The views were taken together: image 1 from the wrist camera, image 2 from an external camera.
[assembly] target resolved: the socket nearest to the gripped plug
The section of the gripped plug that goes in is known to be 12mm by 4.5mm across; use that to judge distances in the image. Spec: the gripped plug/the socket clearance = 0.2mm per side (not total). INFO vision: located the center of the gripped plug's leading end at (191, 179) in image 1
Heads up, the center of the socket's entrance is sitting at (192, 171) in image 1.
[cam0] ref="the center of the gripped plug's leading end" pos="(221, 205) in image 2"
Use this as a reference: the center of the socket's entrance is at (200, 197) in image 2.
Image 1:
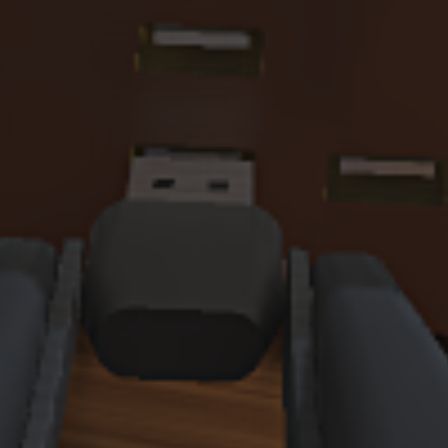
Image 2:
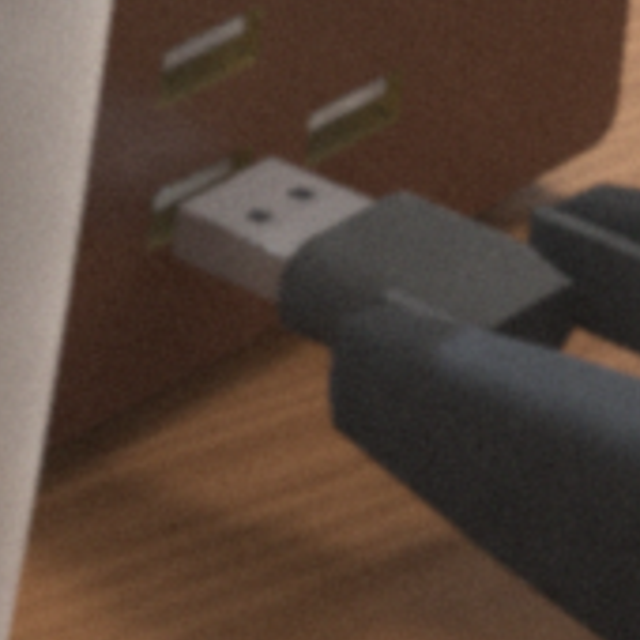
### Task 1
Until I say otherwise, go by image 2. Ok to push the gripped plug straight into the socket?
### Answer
Yes. It's lined up and straight, so slide it straight in.
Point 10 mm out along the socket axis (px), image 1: (188, 219)
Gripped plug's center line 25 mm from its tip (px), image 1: (181, 315)
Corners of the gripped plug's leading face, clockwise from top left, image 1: (132, 154), (253, 160), (250, 204), (129, 199)
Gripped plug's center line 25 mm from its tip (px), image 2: (477, 318)
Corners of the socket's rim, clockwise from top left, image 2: (152, 195), (252, 143), (247, 199), (147, 252)
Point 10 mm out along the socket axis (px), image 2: (301, 241)
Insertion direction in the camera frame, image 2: [-0.80, -0.32, 0.50]
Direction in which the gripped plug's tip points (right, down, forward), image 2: [-0.80, -0.32, 0.51]
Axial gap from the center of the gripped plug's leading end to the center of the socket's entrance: 2.1 mm
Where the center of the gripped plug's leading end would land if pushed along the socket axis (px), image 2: (200, 196)
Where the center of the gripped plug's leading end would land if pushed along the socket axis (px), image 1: (192, 170)
